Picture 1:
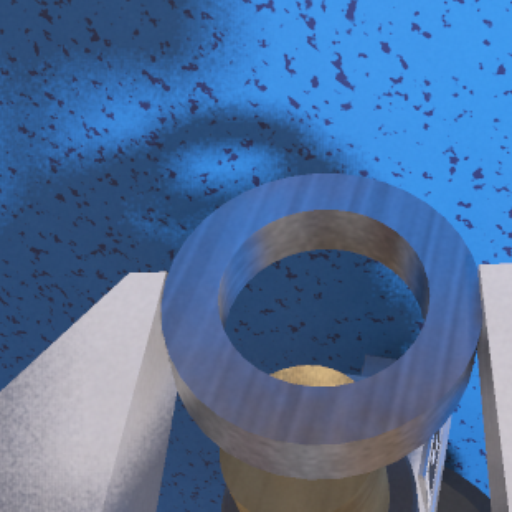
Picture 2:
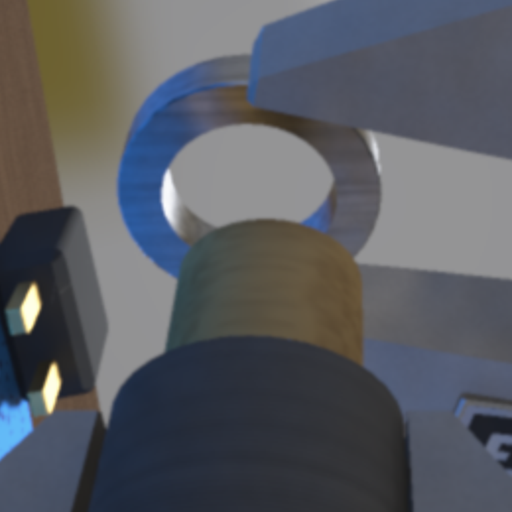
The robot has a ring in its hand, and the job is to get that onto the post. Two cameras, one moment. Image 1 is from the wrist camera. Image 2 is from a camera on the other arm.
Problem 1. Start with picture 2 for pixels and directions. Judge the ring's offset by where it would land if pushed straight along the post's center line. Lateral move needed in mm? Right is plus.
3.4 mm
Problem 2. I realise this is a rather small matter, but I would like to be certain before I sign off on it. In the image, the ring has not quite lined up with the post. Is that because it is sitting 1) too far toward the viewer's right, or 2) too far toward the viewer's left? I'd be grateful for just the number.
2
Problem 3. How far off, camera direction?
5.4 mm too far from the camera.
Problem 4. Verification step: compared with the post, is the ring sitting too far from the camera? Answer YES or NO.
YES
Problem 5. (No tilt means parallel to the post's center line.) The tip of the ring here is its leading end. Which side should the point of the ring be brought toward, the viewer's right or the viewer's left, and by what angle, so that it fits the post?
The viewer's left, 2°
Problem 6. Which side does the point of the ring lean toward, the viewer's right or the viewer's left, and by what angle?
The viewer's right, 2°
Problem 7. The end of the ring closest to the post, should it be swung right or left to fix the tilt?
It should be swung left.
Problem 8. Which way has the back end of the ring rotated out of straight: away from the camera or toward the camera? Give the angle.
Away from the camera, 7°
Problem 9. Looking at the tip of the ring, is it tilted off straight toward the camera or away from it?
Toward
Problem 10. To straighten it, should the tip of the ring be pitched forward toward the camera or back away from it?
The tip should be pitched back away from the camera.
